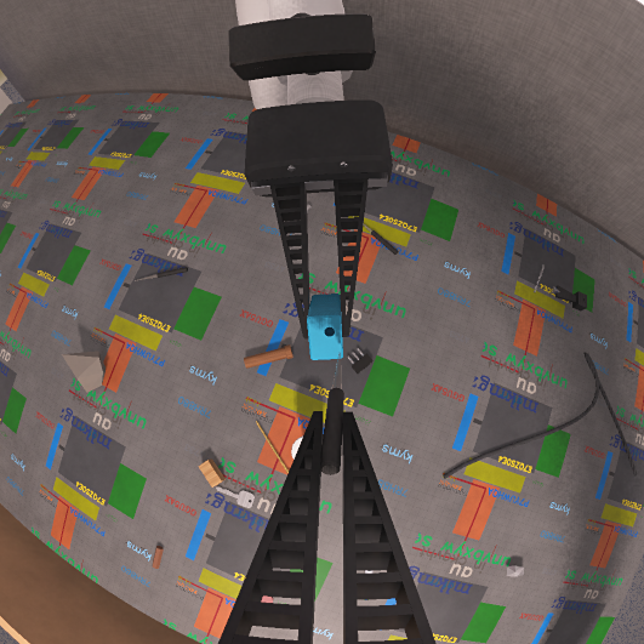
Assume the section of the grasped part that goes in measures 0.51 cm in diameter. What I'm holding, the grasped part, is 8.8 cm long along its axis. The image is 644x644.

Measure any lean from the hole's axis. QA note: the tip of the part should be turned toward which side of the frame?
Left
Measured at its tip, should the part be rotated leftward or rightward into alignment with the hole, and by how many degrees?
Leftward, 2.6°
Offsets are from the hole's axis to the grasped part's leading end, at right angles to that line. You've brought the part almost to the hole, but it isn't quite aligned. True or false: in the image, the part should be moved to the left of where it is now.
True
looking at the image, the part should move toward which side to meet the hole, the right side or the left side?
the left side
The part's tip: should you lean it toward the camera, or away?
away
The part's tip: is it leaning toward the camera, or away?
toward
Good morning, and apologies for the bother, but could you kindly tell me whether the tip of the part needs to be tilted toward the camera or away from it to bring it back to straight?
Away
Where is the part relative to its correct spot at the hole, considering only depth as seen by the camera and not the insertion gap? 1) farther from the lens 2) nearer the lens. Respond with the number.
1
